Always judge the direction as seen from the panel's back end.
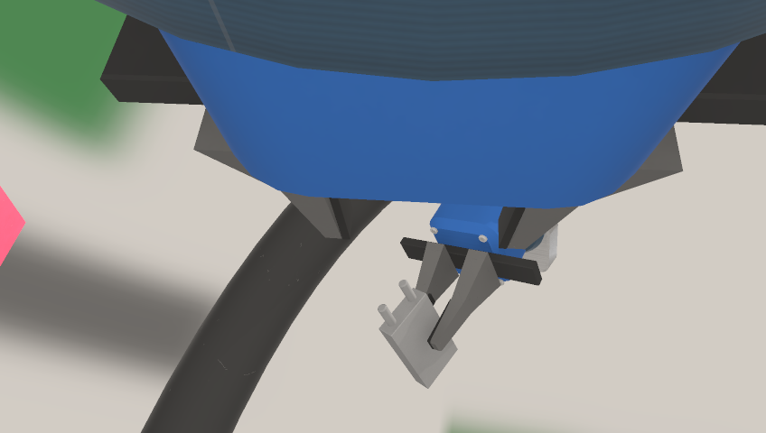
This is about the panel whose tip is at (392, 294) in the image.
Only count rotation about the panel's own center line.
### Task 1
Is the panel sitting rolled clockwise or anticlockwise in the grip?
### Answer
Anticlockwise
